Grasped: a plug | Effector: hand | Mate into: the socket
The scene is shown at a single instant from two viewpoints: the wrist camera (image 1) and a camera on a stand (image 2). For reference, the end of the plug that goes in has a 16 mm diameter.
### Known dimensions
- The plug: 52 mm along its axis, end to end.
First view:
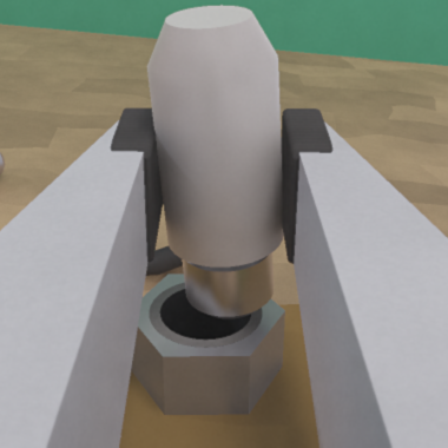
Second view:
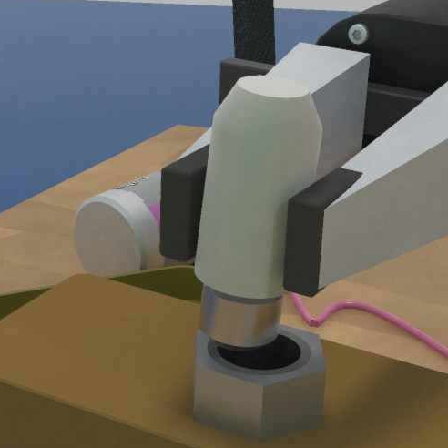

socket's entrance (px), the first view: (205, 311)
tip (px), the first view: (230, 299)
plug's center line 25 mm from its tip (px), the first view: (221, 177)
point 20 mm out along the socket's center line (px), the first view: (205, 214)
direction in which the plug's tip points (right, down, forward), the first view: [0.08, 0.90, 0.44]
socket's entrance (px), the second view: (259, 349)
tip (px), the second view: (236, 337)
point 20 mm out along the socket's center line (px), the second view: (264, 258)
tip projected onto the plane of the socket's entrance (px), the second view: (236, 345)
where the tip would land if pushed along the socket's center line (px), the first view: (230, 308)
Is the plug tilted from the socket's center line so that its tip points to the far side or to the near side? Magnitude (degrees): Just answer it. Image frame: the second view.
far side, 0.2°
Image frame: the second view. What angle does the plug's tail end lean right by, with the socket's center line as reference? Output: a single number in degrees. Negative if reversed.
4.8
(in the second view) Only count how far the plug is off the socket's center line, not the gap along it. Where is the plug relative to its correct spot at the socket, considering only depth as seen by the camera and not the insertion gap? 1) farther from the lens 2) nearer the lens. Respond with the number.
1
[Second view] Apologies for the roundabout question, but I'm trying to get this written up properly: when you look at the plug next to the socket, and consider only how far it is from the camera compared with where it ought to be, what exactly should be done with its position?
Move it closer to the camera
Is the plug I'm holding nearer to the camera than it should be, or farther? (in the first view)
It's farther than it should be.
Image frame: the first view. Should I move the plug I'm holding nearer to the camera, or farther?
I should move it nearer.
